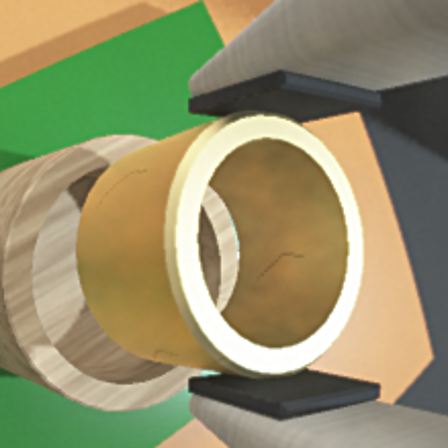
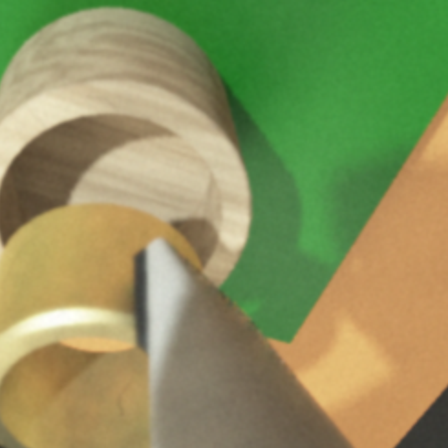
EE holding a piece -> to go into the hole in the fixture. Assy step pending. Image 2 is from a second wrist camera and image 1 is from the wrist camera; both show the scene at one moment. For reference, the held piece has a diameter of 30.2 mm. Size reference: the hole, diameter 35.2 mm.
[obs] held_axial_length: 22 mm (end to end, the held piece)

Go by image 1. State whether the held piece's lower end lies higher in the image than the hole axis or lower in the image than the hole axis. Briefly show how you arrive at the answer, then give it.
Leading end at (173, 253), hole at (134, 273)
Gap along the axis ≈ 13.3 mm
Pushed straight in, it lands at (125, 253)
Its miss has a component of 20.3 px toward the top of the picture
Scale that way ≈ 6.41 px/mm
Offset = 20.3 / 6.41 = 3.2 mm
=> Higher
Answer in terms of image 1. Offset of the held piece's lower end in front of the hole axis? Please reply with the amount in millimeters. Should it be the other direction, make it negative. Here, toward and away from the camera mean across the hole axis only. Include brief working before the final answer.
Image 1: leading end at (173, 253), hole at (134, 273)
Image 2: leading end at (100, 292), hole at (108, 223)
Let g be the gap along the axis, d the offset away from image 1's camera, and s the offset downward in image 1
s ≈ -3.2 mm
In image 1 it looks 5.3 mm out along the axis: 0.52 g + 0.85 d + 0.02 s = 5.3
In image 2 it looks 9.9 mm out along the axis: 0.52 g - 0.61 d - 0.6 s = 9.9
Solving: g = 13.2 mm, d = -1.8 mm
=> +1.8
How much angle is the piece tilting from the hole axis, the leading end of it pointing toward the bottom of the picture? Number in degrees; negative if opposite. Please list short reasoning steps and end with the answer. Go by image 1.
Leading end at (173, 253)
20 mm back along its center line: (268, 243)
If it were straight, that would be at (271, 252)
The difference has a component of 8.4 px toward the top of the picture
At about 8.87 px/mm, that's 8.4 / 8.87 = 0.9 mm
Its rear end leans asin(0.9 / 20) = 3° that way, so its leading end points toward the bottom of the picture
=> +3
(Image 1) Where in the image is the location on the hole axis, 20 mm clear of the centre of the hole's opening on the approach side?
(212, 277)
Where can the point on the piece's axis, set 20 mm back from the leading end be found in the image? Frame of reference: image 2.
(93, 394)
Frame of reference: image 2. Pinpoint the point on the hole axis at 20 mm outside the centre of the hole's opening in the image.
(106, 301)
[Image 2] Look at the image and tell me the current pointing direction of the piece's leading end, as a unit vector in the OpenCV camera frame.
[0.02, -0.70, 0.71]
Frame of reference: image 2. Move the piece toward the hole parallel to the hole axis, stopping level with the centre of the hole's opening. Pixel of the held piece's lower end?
(102, 242)
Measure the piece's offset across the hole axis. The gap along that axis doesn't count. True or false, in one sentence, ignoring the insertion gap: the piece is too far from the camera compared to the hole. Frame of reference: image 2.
True, it is too far from the camera.
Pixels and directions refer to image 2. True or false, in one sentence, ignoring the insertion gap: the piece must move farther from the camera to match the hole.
False, it must not move farther from the camera.
